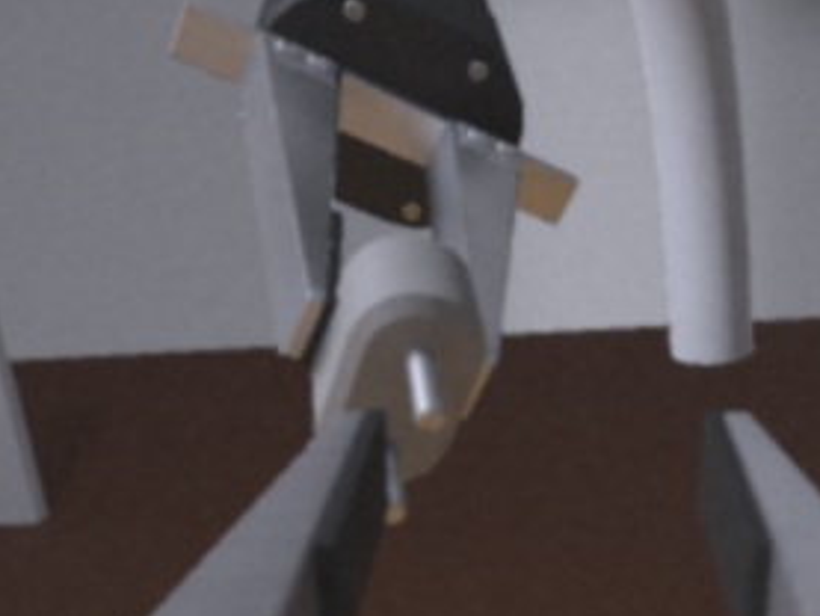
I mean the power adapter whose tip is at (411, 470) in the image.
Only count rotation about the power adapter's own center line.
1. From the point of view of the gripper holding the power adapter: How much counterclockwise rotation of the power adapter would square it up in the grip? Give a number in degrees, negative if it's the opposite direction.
+6
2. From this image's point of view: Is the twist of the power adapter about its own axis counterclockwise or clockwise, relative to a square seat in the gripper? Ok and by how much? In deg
6° counterclockwise
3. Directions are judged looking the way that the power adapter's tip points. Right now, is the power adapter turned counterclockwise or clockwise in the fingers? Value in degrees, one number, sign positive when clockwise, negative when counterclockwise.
+6
